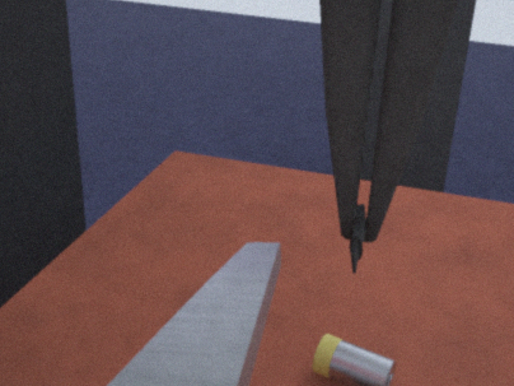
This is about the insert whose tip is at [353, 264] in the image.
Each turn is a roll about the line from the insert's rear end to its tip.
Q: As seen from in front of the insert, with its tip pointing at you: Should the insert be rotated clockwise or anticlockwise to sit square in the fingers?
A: clockwise
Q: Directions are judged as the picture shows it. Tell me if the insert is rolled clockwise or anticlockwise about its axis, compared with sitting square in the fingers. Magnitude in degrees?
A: 12 deg anticlockwise
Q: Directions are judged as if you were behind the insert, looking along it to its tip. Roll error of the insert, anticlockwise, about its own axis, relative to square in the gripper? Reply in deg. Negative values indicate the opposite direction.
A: -12
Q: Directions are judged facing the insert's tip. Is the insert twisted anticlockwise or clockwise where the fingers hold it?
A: anticlockwise
